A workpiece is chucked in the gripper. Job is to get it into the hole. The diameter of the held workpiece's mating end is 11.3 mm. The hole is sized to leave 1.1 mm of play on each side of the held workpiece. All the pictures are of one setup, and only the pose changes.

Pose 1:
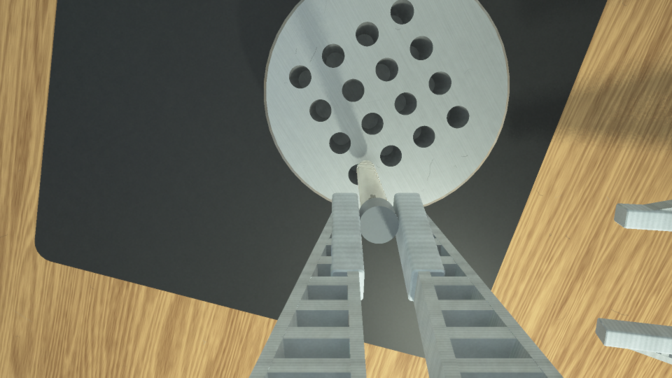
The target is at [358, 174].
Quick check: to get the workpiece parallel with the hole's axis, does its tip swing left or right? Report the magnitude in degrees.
0°
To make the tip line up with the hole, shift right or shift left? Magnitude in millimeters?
4 mm left
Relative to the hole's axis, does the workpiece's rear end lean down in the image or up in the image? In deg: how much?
0°

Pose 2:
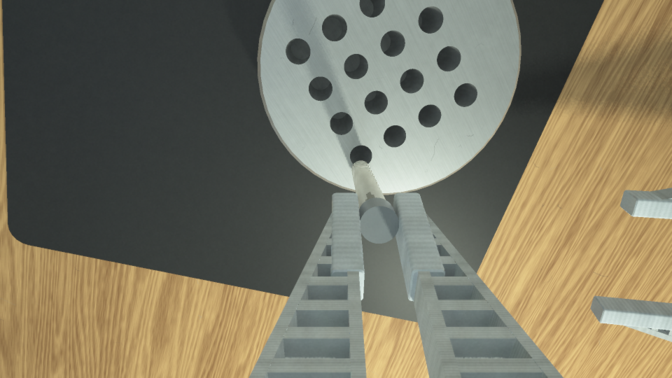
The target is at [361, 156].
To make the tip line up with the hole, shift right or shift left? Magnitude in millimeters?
3 mm right
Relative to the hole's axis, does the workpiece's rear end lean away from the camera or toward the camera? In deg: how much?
9° toward

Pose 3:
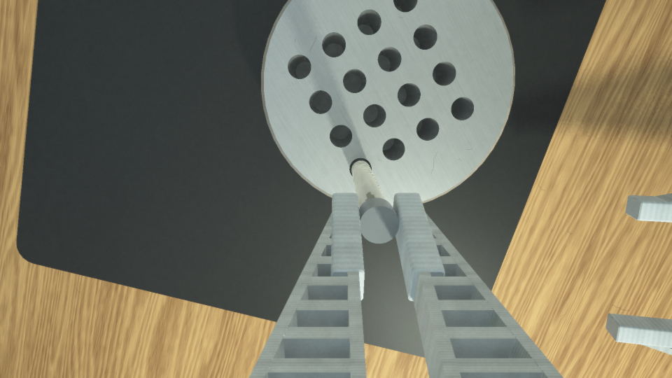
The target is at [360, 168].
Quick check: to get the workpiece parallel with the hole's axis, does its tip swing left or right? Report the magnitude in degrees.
0°
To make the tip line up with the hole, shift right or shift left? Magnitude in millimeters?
0 mm
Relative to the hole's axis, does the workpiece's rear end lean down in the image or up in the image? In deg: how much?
0°

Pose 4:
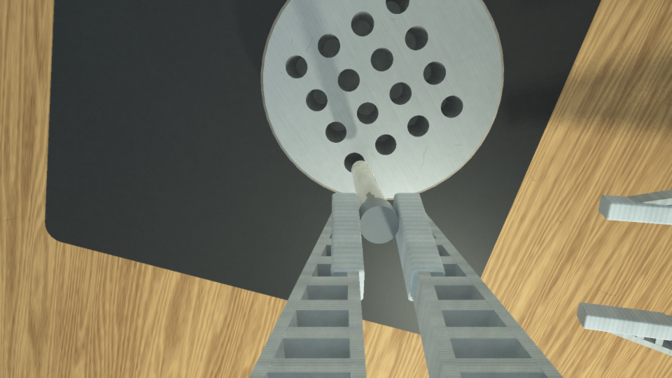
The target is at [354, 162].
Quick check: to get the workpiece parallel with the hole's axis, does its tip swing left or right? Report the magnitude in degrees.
2° right
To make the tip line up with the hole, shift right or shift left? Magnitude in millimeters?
4 mm left
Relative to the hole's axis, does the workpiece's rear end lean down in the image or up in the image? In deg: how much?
4° up

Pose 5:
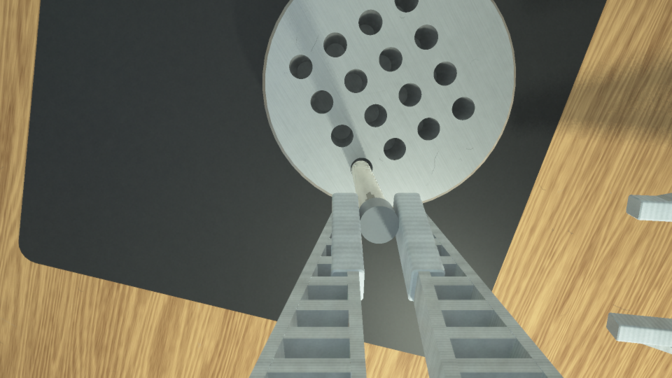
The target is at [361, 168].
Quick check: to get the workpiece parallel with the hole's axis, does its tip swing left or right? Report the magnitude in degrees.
0°
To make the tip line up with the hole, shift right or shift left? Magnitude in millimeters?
1 mm right
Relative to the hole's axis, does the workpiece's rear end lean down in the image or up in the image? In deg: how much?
0°

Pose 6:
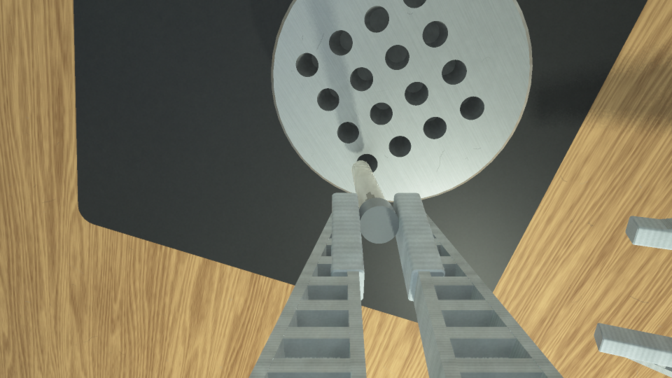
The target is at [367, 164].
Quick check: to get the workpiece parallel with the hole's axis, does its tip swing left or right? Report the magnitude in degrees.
6° right
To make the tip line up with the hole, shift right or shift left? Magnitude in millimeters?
3 mm right
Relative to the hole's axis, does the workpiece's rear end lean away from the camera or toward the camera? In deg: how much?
11° toward

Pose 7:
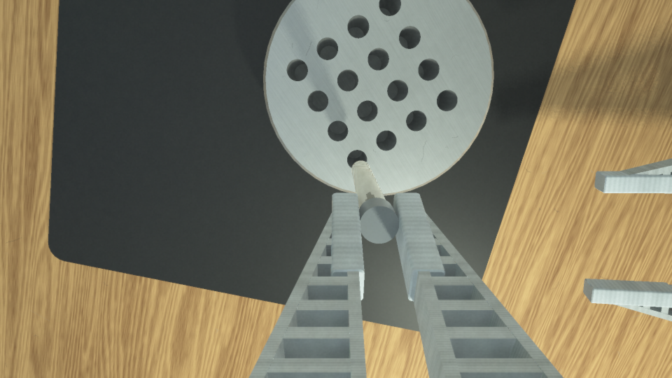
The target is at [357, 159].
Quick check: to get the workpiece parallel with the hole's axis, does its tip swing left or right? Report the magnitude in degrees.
0°
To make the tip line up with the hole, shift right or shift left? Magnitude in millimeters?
1 mm left
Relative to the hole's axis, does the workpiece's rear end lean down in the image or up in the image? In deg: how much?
1° up

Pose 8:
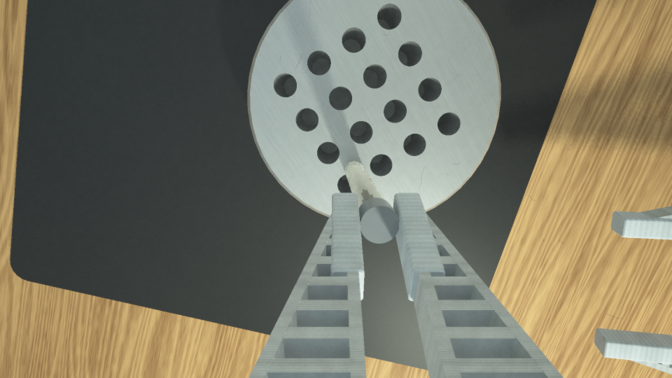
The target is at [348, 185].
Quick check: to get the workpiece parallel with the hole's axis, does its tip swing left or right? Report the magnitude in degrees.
2° right
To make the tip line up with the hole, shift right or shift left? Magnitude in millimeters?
3 mm left
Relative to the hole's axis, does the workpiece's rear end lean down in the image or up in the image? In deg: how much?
0°
